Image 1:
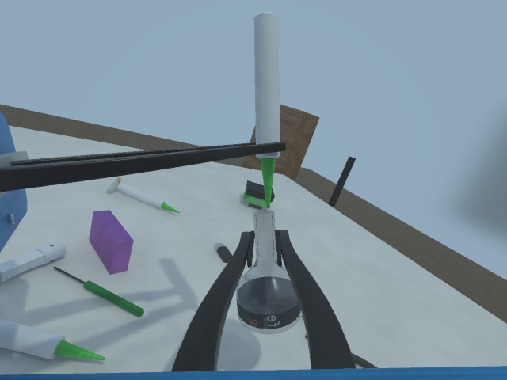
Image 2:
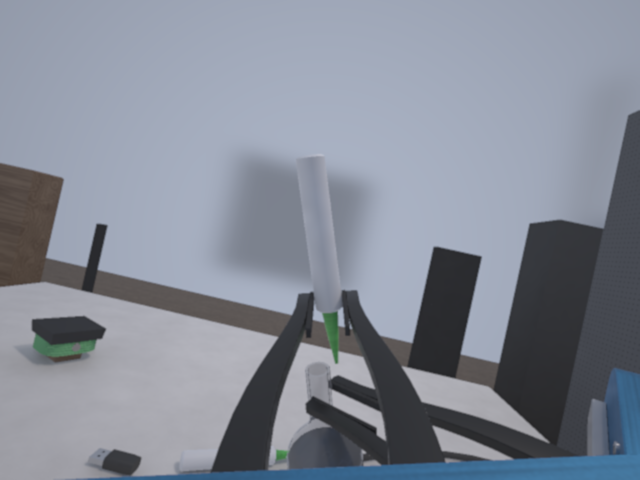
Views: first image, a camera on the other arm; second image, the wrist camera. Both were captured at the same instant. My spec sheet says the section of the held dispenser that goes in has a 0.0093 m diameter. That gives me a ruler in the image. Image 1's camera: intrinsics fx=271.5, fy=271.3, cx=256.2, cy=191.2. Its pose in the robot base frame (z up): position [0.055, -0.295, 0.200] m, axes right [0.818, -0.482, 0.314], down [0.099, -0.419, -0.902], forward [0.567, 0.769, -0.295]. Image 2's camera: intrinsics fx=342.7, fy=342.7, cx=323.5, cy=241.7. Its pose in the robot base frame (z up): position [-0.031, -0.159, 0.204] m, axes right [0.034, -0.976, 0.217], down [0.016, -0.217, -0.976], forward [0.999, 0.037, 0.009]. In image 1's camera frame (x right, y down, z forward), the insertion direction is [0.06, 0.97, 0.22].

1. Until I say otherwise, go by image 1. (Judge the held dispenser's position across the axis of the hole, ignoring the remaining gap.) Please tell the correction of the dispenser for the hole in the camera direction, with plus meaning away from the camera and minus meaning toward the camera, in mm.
+11.3 mm

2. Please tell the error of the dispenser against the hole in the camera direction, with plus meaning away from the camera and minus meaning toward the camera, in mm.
-11.3 mm

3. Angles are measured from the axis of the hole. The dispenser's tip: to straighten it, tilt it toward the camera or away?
Away, by 6°.

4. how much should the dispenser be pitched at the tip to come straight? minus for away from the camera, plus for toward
-6°

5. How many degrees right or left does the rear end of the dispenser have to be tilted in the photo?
3° left.

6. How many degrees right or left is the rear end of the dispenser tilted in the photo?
3° right.

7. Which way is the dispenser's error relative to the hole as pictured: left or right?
Right

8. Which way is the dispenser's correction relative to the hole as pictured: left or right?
Left

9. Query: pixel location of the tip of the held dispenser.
(268, 208)

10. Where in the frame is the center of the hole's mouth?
(263, 212)

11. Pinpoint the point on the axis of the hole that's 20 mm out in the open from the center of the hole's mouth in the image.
(262, 183)

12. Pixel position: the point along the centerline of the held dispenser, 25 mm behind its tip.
(267, 168)

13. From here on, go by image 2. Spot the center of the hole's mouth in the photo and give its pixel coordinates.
(317, 369)

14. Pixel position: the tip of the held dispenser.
(336, 363)

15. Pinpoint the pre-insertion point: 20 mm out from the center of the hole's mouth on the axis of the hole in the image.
(314, 337)

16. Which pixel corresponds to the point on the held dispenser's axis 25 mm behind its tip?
(331, 320)

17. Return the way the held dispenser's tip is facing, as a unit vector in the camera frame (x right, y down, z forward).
[0.13, 0.98, 0.16]

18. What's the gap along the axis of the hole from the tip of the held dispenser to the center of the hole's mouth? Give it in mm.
5.9 mm

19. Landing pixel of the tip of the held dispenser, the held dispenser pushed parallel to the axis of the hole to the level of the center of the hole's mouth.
(337, 372)

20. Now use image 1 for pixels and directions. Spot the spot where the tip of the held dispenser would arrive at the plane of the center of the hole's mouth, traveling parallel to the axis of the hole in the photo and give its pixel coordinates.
(268, 217)

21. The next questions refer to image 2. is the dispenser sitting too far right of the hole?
yes

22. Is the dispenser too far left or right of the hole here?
right
